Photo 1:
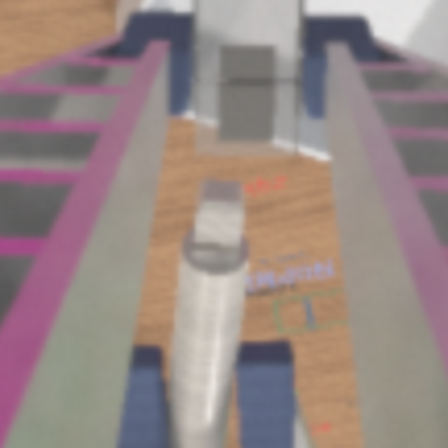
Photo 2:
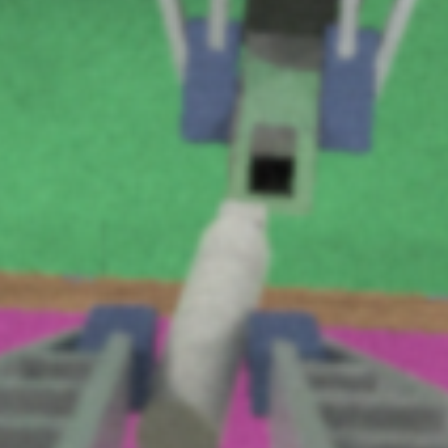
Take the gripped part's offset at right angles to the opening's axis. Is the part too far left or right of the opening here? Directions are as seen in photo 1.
left
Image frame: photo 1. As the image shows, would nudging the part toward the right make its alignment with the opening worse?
No
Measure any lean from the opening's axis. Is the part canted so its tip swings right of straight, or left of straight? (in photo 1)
Right
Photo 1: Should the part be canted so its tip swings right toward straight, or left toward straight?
Left
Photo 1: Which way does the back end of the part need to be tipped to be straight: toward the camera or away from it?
The back end needs to be tipped away from the camera.
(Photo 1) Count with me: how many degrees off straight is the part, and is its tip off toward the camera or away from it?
2 degrees, away from the camera.
